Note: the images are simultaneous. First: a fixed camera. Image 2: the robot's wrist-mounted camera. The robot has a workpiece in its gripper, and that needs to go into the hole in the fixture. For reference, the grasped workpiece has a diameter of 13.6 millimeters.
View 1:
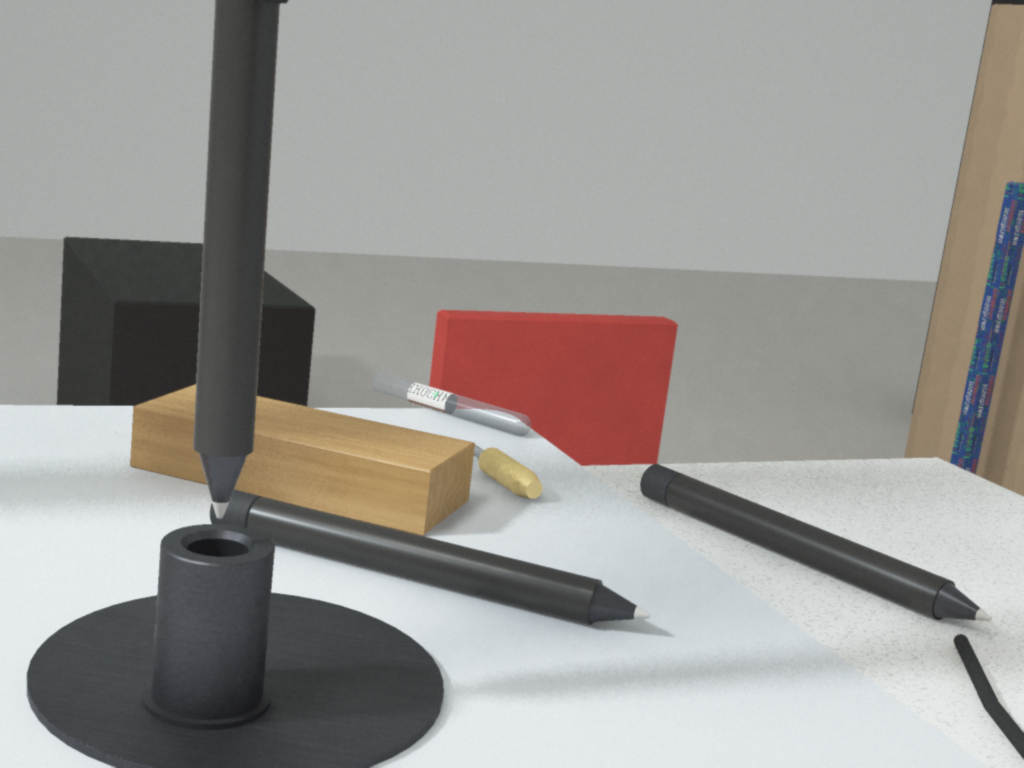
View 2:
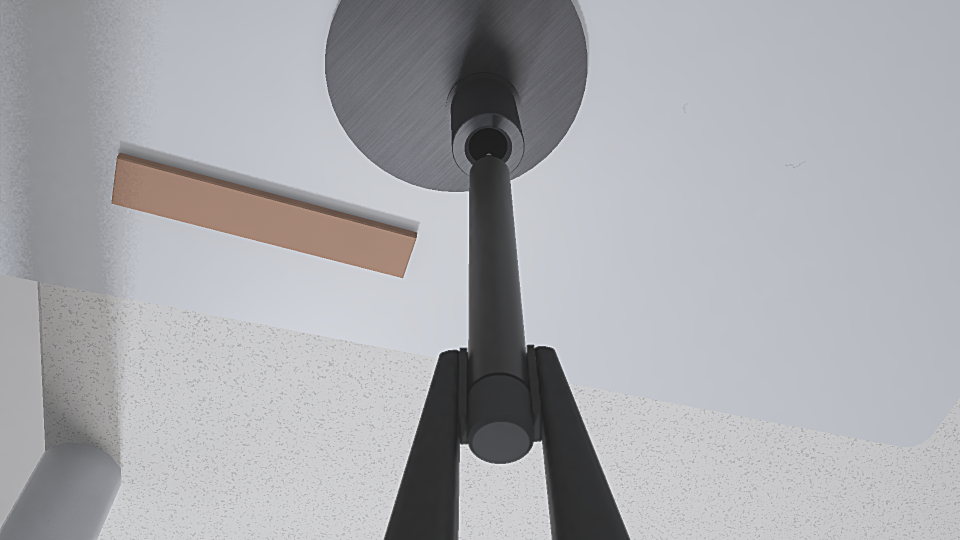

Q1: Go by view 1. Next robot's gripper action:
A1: It's lined up and straight, so guide it straight in.
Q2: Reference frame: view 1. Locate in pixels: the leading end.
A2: [219, 517]
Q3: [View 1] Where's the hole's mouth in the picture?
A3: [218, 543]
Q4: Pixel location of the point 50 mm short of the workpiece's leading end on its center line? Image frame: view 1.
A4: [231, 305]
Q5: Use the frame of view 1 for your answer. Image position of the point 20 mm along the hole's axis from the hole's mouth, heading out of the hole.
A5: [224, 461]
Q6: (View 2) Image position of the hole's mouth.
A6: [488, 148]
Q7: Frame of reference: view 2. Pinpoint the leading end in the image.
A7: [488, 155]
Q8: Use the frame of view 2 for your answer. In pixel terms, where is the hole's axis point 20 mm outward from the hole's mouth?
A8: [491, 171]
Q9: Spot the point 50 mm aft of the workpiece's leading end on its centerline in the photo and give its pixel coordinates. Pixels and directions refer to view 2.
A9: [491, 222]
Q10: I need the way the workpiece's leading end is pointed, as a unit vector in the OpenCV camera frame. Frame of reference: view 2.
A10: [-0.01, -0.52, 0.85]
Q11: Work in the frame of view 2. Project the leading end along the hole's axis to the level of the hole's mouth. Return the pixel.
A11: [487, 148]
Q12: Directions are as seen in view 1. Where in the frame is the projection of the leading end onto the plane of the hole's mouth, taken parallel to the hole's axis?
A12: [217, 542]
